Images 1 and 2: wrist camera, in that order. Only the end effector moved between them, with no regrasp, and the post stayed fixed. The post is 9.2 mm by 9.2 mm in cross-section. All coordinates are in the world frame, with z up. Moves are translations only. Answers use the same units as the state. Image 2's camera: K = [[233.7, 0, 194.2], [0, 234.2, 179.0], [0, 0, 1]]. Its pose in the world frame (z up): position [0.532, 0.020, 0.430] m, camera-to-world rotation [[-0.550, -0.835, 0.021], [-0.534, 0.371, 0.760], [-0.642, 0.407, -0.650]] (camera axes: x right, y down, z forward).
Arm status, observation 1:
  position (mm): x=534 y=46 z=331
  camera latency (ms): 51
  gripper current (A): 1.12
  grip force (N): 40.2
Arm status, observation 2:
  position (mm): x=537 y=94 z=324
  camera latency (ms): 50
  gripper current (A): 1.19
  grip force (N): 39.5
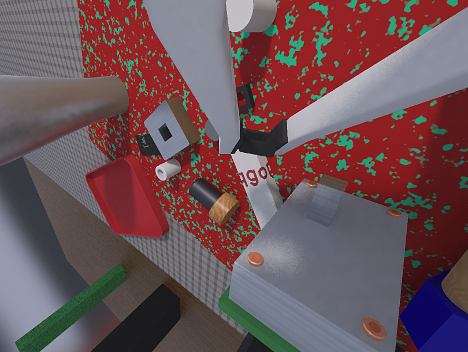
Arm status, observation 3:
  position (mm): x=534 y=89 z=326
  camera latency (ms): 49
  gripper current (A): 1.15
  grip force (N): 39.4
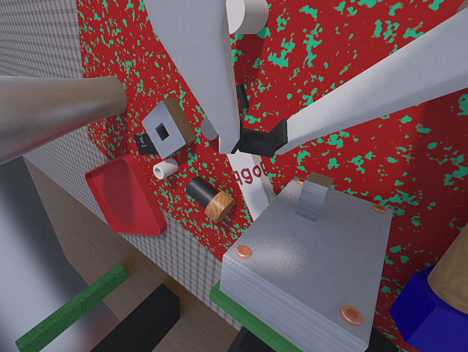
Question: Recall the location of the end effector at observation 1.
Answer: x=534 y=46 z=331
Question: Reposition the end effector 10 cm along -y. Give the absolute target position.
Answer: x=534 y=-11 z=326
